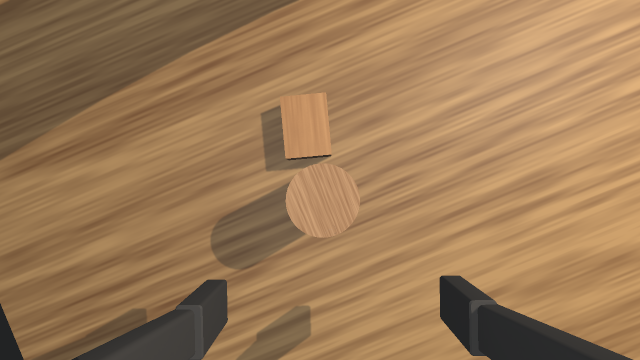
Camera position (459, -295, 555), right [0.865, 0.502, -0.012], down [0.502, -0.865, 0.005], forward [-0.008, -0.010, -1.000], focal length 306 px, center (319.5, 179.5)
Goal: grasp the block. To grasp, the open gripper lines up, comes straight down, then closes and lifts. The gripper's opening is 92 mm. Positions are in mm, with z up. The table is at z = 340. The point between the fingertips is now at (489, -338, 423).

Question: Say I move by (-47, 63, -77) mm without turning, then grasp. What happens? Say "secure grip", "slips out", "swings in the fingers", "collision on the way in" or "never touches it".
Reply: secure grip
